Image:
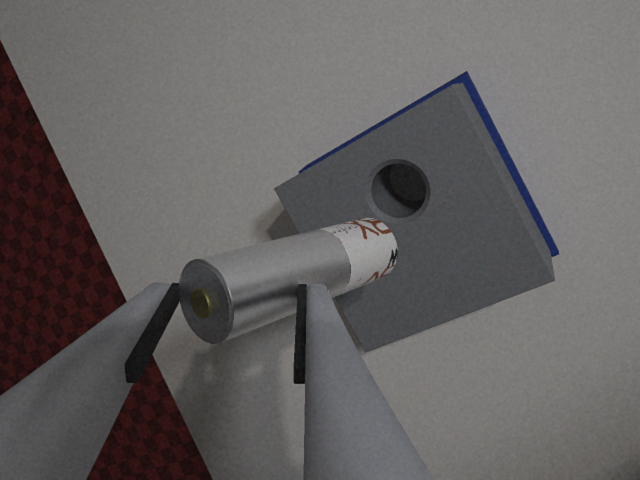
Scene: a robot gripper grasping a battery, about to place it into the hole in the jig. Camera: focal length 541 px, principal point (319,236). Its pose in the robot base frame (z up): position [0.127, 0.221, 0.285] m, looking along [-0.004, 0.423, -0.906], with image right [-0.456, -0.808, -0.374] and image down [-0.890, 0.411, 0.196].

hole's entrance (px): (397,192)
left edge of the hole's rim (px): (369,190)
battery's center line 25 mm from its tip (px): (323,263)
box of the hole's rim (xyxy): [370, 164, 425, 219]
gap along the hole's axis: 35.0 mm
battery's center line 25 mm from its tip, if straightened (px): (350,272)
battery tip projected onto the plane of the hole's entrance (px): (393,222)
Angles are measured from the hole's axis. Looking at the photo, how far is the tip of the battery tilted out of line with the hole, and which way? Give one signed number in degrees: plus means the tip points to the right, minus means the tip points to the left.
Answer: 20.7°
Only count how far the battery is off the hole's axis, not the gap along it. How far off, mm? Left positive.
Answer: 0.8 mm
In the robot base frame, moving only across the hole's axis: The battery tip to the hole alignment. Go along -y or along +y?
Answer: -y
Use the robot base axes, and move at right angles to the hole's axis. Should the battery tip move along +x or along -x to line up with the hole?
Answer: +x
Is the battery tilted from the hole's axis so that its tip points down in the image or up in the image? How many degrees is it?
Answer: 2.8 degrees down
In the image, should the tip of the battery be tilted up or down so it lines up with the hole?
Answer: up
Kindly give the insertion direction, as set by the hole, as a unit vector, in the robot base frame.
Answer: [0.08, 0.00, -1.00]
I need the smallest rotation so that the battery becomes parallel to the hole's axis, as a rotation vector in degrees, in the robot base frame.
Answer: [16, -13, 1]
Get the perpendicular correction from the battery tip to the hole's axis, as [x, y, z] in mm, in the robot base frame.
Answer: [10.2, -7.1, 0.8]
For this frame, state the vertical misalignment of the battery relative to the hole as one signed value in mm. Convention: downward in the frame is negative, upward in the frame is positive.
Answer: -12.4 mm
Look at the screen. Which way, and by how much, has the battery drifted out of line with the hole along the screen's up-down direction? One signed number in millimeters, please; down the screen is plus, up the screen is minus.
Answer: +12.4 mm
